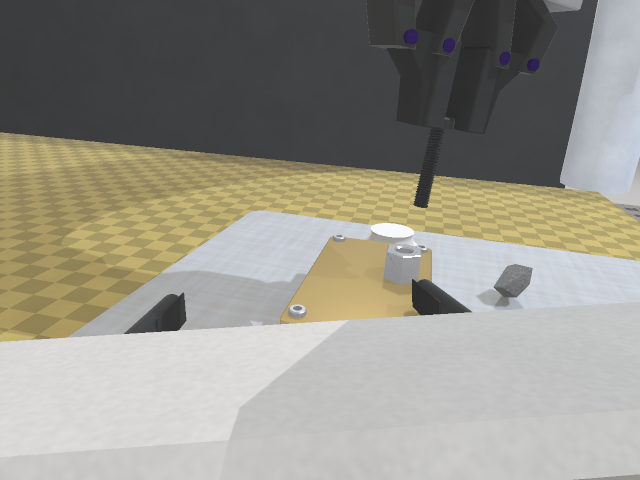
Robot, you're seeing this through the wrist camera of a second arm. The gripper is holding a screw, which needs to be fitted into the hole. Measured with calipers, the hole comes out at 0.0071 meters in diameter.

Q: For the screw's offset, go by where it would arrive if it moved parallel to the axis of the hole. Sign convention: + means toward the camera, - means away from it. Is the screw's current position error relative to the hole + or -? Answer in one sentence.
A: The error is +.

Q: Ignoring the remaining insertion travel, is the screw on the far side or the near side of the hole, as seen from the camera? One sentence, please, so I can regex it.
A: It is on the near side.

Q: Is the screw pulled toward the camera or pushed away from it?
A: pulled

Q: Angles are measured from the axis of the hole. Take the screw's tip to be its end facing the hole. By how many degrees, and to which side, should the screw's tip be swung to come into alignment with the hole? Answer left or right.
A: 5 degrees, right

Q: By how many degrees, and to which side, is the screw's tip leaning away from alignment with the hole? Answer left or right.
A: 5 degrees, left

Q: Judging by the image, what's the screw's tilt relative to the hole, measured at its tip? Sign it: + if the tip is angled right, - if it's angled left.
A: -5°

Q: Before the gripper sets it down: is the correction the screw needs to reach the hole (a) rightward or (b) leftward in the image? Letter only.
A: b
